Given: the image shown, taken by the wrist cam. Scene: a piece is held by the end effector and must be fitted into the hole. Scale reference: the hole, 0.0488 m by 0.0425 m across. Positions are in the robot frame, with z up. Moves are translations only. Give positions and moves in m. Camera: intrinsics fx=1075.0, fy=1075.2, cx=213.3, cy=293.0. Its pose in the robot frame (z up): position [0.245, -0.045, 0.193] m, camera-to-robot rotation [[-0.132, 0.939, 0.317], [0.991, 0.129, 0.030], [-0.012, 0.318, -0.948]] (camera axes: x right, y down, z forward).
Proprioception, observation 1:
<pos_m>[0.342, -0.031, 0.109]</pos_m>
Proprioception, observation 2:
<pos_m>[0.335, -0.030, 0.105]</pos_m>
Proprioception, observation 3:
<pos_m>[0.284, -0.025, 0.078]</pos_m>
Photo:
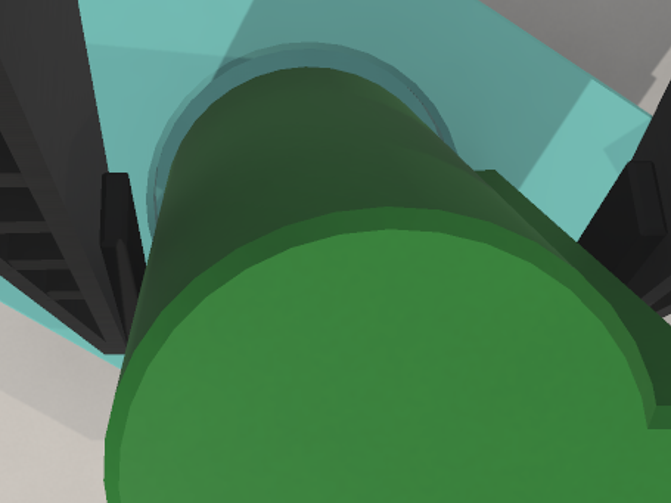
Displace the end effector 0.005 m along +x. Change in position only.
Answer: [0.005, 0.000, 0.000]

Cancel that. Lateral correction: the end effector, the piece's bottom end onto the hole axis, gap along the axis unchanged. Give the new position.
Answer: [0.284, -0.025, 0.078]

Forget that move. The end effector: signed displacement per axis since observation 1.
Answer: [-0.058, 0.006, -0.031]
